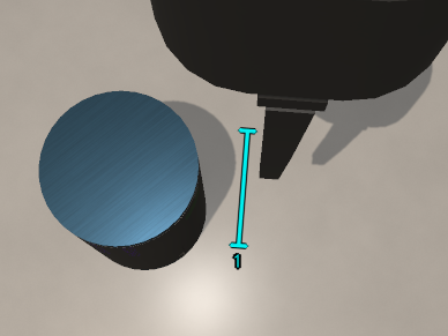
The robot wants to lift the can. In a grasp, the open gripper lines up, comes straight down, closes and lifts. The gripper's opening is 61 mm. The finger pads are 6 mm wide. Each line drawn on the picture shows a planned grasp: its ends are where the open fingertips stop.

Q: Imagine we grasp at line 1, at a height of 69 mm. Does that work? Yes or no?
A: No
